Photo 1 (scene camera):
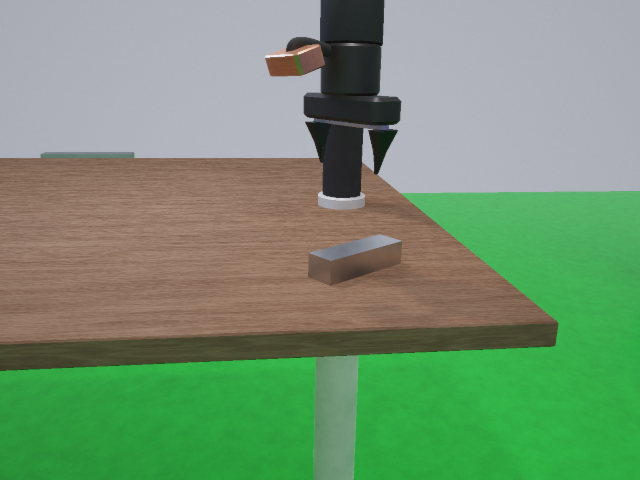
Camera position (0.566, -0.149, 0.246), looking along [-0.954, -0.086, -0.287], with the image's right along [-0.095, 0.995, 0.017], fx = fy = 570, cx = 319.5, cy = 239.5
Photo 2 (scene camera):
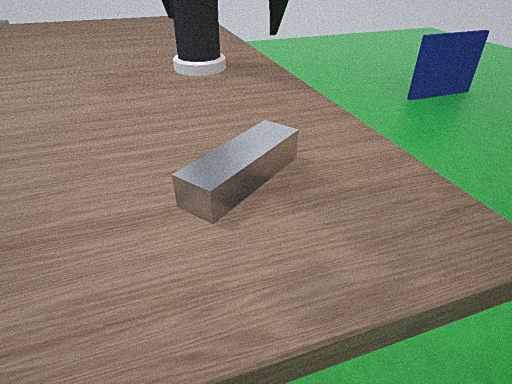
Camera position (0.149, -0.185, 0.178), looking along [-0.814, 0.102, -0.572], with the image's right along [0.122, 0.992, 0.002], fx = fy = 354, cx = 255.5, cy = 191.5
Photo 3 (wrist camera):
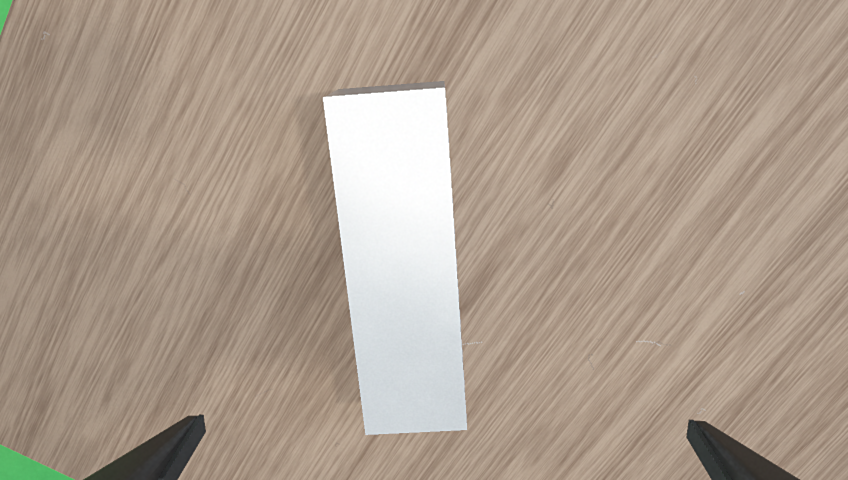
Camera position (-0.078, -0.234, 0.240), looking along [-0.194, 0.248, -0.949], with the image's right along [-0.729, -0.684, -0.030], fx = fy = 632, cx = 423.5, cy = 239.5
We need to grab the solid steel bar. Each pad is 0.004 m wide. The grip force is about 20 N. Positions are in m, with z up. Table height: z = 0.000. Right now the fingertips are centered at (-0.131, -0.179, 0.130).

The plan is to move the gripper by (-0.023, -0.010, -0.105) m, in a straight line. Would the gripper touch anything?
Yes.

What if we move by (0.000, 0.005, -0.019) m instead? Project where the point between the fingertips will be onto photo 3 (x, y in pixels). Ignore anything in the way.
(428, 391)

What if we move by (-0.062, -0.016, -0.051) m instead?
(634, 414)

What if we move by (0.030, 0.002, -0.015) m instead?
(336, 307)

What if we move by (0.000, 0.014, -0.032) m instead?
(404, 386)
